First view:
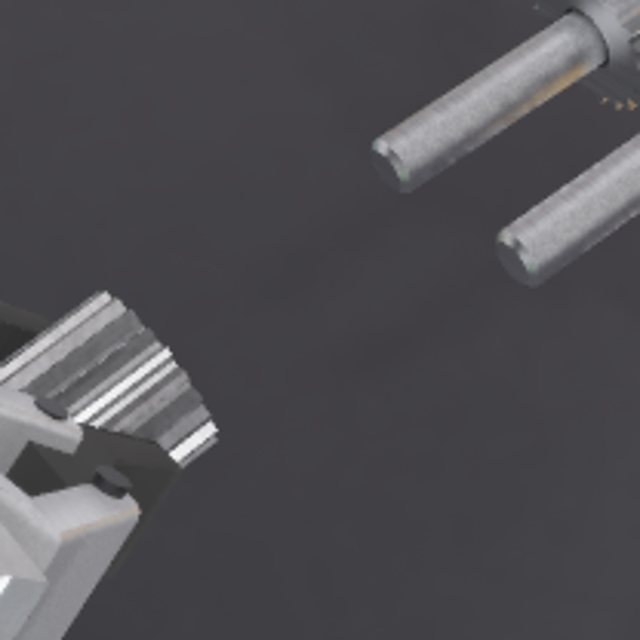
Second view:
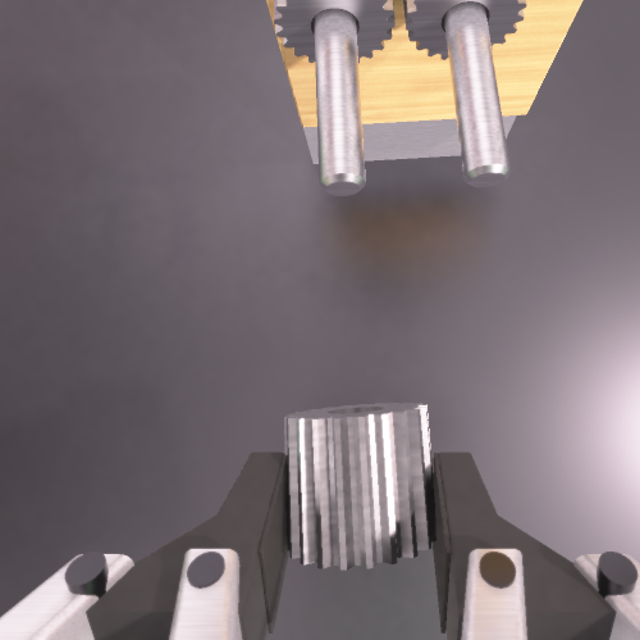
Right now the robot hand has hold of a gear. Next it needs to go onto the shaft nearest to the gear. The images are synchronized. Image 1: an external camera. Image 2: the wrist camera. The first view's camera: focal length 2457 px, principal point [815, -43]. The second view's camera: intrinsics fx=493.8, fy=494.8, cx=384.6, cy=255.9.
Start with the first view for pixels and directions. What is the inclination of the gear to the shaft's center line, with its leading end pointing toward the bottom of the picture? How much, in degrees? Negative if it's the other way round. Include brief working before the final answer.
Leading end at [156, 367]
10 mm back along its center line: [94, 414]
If it were straight, that would be at [92, 410]
The difference has a component of 4.5 px toward the bottom of the picture
At about 7.63 px/mm, that's 4.5 / 7.63 = 0.6 mm
Its rear end leans asin(0.6 / 10) = 3° that way, so its leading end points toward the top of the picture
So: -3

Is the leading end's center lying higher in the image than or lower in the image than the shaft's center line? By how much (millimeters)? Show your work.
Leading end at [156, 367], shaft at [385, 170]
Gap along the axis ≈ 40.0 mm
Pushed straight on, it lands at [395, 206]
Its miss has a component of 34.7 px toward the bottom of the picture
Scale that way ≈ 7.1 px/mm
Offset = 34.7 / 7.1 = 4.9 mm
So: lower, 4.9 mm

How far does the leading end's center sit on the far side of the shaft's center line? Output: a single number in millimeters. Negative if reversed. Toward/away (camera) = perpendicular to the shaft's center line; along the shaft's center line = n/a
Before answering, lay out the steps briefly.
The first view: leading end at [156, 367], shaft at [385, 170]
The second view: leading end at [356, 410], shaft at [342, 189]
Let g be the gap along the axis, d the offset away from the first view's camera, and s the offset downward in the first view
s ≈ 4.9 mm
In the first view it looks 39.1 mm out along the axis: 0.93 g + 0.36 d = 39.1
In the second view it looks 0.6 mm across the axis (right is positive): -0.66 d + 0.75 s = 0.6
Solving: g = 40.2 mm, d = 4.7 mm
So: +4.7

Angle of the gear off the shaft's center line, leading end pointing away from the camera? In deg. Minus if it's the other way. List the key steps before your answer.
Leading end at [156, 367]
10 mm back along its center line: [94, 414]
If it were straight, that would be at [92, 410]
The difference has a component of 1.0 px further from the camera
At about 1.77 px/mm, that's 1.0 / 1.77 = 0.6 mm
Its rear end leans asin(0.6 / 10) = 3° that way, so its leading end points nearer to the camera
So: -3
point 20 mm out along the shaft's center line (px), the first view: [268, 248]
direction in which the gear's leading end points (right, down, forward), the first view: [0.69, -0.55, 0.48]
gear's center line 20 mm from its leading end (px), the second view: [363, 532]
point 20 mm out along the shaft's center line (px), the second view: [347, 292]
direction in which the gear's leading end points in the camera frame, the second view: [-0.07, -0.97, 0.21]
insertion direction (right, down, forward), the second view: [-0.07, -0.95, 0.29]
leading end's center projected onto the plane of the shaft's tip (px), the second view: [346, 203]

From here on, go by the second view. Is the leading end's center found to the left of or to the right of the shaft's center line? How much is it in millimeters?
right, 0.5 mm
